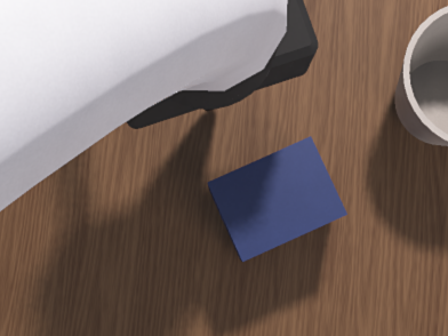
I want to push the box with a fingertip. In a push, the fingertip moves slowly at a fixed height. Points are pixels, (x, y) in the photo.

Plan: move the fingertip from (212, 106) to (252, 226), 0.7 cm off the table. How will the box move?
It slides, and turns counterclockwise by about 40° (seen from above).
